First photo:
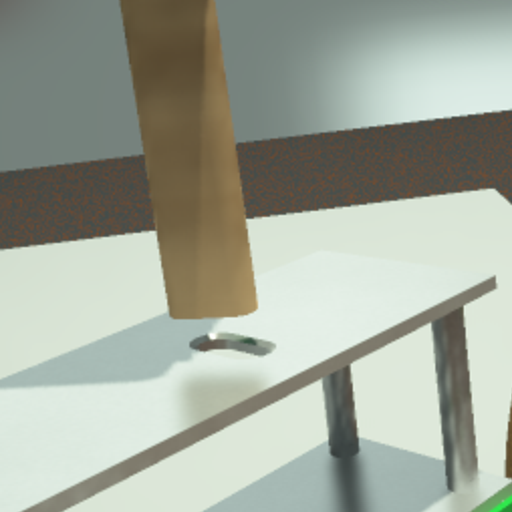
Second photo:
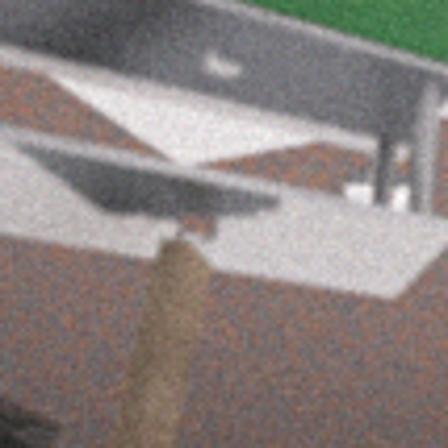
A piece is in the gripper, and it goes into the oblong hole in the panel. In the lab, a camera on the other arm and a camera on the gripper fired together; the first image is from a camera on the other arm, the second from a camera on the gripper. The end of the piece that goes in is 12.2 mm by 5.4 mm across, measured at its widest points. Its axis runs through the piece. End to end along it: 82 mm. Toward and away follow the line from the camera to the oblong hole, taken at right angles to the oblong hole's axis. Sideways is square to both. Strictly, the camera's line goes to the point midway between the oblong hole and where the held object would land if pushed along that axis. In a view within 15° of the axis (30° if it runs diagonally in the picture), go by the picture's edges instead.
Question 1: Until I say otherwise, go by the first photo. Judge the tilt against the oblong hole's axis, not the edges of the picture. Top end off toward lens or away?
toward
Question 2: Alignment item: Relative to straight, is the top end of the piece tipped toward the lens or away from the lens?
The top end is tipped 3° toward the lens.
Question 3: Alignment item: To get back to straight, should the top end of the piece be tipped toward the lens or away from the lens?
The top end should be tipped 3° away from the lens.
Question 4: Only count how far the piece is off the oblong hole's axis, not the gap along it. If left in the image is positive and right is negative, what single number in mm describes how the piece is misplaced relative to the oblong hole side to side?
+1.9 mm
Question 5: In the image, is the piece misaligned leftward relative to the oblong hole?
Yes
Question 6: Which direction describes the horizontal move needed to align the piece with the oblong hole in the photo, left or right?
Right
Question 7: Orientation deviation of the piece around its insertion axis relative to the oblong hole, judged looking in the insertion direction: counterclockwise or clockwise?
counterclockwise
